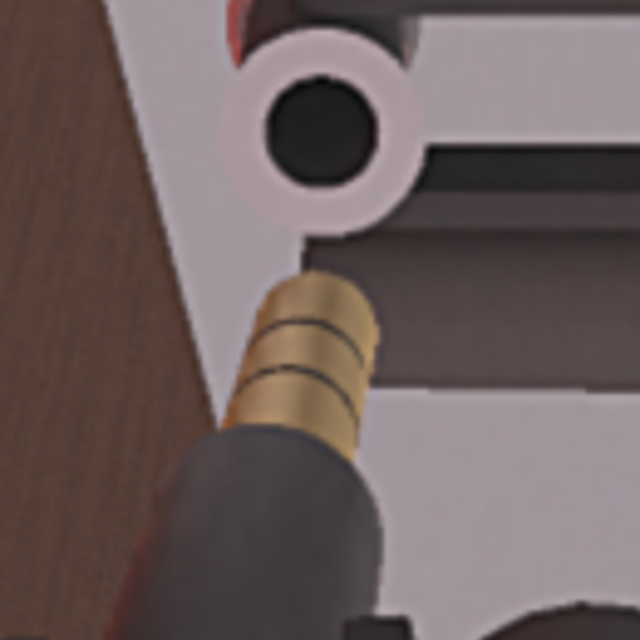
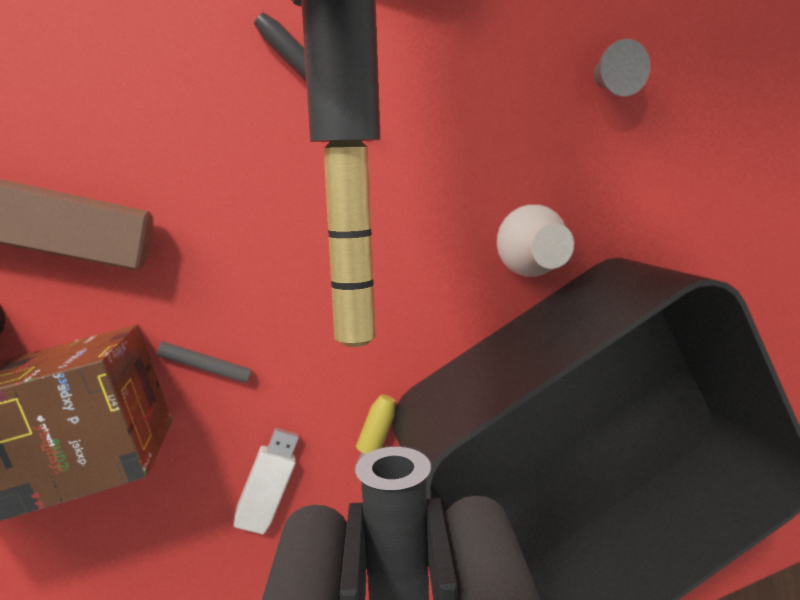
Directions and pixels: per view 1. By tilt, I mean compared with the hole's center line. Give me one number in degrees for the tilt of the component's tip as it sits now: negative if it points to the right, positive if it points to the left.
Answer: -4°
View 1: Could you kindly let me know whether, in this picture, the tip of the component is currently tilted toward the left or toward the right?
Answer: The tip is tilted toward the right.
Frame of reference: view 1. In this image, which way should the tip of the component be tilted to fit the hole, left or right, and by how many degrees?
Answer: Left, 4 degrees
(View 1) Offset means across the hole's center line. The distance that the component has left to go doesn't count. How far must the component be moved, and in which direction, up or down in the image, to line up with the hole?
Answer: 4.9 mm up
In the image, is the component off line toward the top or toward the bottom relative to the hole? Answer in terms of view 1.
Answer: Toward the bottom
